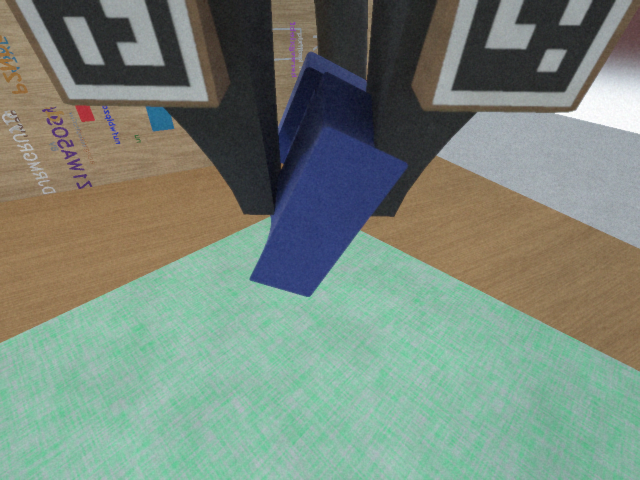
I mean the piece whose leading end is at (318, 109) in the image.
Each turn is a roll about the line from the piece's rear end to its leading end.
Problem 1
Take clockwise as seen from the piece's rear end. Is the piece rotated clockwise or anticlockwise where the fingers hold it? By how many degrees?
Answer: Clockwise, 25°
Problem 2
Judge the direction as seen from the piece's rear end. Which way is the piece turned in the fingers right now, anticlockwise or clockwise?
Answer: Clockwise
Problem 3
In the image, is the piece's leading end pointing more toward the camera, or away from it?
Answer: Away
